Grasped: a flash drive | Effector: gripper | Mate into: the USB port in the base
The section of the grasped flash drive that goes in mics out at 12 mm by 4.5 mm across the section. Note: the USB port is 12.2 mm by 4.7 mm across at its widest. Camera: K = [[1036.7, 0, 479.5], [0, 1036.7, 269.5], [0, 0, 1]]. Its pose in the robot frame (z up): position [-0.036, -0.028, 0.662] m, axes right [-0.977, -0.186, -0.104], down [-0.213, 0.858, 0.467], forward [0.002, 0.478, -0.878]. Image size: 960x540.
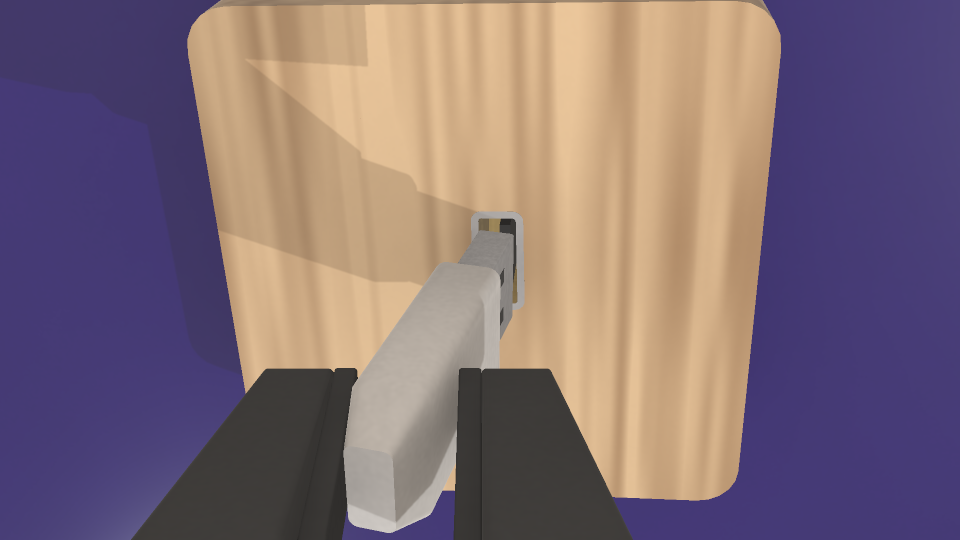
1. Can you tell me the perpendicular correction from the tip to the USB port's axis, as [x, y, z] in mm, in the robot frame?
[0.1, -0.7, 0.0]
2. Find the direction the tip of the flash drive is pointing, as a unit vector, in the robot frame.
[-0.17, -0.03, -0.98]
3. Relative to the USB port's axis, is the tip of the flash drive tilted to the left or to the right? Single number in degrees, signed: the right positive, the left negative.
+10.0
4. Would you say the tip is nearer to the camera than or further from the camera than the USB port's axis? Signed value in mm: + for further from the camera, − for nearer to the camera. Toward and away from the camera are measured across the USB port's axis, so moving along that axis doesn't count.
+0.7
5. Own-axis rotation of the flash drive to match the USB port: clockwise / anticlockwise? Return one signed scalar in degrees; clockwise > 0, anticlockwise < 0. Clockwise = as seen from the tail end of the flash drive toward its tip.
-2.1
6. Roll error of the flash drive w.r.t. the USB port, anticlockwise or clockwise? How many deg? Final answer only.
2.1° clockwise
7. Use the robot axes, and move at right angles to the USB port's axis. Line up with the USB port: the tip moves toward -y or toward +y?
-y
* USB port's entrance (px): x=498, y=261
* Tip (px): x=496, y=274
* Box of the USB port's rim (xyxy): [478, 218, 517, 303]
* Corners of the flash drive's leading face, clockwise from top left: x=479, y=229, x=514, y=233, x=512, y=317, x=479, y=312
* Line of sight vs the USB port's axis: 27.9°
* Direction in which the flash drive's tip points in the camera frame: [0.28, -0.45, 0.85]
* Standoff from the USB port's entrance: 2.1 mm
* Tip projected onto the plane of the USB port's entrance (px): x=497, y=266
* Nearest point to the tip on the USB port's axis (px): x=496, y=269
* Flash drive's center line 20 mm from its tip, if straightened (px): x=479, y=360
